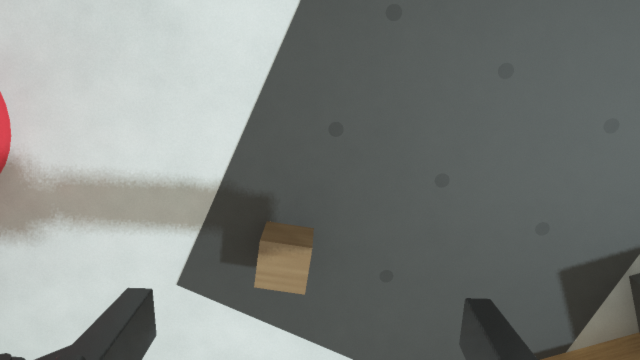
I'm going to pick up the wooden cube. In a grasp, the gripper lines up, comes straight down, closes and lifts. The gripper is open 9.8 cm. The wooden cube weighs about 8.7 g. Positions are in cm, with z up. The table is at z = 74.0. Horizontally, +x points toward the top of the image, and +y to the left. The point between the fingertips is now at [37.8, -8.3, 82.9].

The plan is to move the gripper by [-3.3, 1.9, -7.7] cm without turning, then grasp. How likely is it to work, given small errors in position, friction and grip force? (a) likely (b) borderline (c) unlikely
b

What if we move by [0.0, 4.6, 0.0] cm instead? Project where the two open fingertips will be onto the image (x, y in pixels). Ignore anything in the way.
[11, 311] and [316, 321]

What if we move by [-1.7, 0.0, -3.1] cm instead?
[187, 308] and [435, 315]

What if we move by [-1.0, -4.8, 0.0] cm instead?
[305, 342] and [608, 351]

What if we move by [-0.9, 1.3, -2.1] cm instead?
[144, 302] and [408, 310]

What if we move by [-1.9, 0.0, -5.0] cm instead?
[201, 286] and [425, 293]

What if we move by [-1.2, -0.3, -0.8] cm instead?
[176, 329] and [461, 338]
